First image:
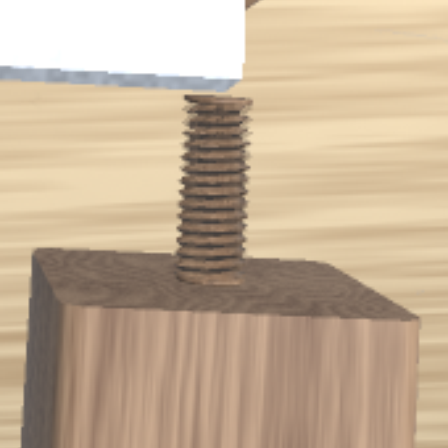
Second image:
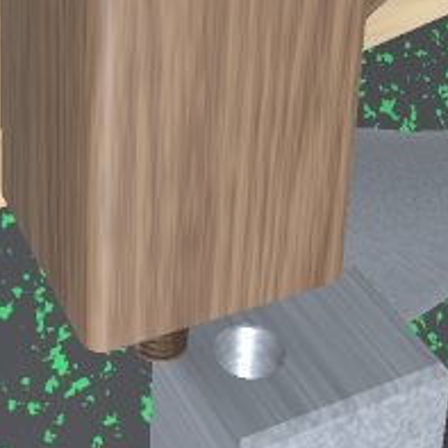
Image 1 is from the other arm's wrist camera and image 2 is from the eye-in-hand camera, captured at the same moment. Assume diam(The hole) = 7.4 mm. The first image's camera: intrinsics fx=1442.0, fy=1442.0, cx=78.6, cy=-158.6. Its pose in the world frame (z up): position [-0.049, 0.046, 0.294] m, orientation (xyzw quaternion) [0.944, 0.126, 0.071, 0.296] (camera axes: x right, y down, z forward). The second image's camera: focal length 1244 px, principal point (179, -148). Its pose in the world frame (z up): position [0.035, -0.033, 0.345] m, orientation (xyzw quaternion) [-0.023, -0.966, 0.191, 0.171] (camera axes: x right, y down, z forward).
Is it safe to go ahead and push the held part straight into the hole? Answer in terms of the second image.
Not yet. Move the held part 9.5 mm to the right and 0.9 mm away from the viewer. Then guide it straight in.
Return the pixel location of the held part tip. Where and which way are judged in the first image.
(218, 97)
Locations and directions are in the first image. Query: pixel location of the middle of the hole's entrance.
(120, 82)
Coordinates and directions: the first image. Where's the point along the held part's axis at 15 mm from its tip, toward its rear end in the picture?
(209, 282)
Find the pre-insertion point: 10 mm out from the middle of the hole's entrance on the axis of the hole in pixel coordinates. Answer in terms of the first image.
(114, 210)
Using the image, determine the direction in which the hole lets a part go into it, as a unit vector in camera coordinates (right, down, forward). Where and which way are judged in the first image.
[0.06, -0.99, 0.13]
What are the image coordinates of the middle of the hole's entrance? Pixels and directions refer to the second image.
(249, 350)
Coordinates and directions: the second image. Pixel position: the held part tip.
(160, 344)
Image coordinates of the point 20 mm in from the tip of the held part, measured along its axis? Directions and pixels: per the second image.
(166, 186)
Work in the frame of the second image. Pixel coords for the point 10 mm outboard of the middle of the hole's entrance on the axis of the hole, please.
(254, 275)
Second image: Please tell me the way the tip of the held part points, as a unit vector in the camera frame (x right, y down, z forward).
[-0.04, 0.93, 0.36]
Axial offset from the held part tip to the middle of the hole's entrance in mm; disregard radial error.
0.9 mm
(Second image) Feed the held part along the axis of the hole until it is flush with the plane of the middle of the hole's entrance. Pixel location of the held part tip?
(160, 350)
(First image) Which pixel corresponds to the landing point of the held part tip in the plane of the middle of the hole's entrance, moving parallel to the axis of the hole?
(218, 86)
